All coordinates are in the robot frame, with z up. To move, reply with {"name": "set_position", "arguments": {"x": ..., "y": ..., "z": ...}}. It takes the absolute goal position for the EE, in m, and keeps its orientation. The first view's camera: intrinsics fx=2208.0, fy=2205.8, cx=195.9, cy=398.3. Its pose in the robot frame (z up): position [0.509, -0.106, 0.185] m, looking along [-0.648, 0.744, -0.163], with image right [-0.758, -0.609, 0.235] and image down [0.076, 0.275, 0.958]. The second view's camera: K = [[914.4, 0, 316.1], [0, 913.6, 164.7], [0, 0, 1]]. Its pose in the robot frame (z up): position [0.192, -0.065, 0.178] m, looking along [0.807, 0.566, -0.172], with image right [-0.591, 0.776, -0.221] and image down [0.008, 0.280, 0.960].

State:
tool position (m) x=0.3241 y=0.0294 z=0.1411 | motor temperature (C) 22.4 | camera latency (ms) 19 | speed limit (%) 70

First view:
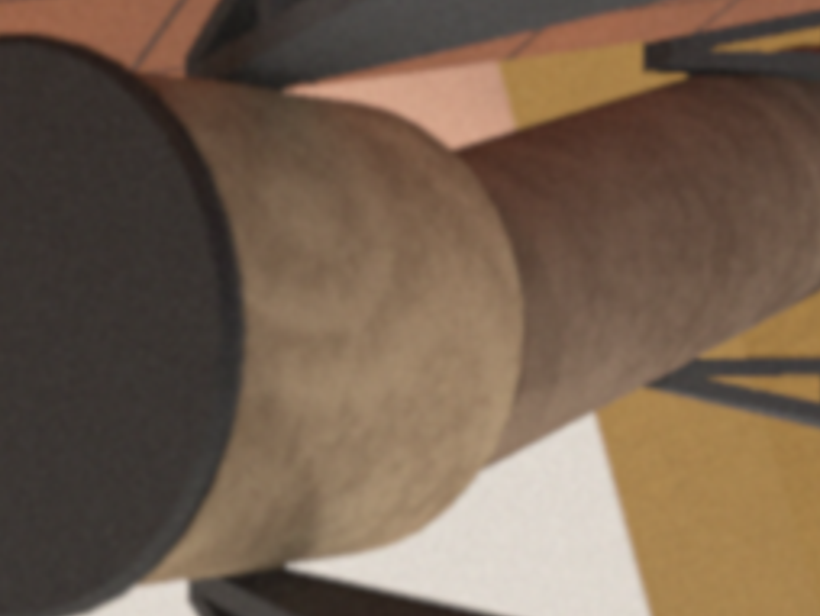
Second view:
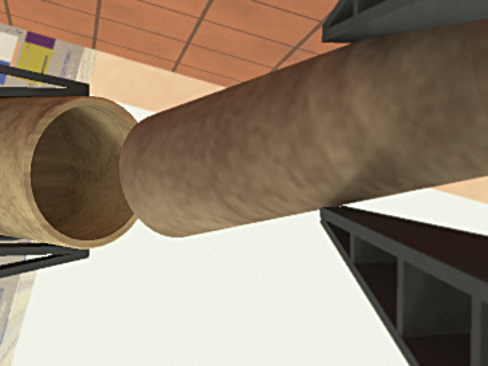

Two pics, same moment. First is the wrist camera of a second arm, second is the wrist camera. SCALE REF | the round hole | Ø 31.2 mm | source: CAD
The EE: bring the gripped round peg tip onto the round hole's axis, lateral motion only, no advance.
{"name": "set_position", "arguments": {"x": 0.3230, "y": 0.0241, "z": 0.1427}}
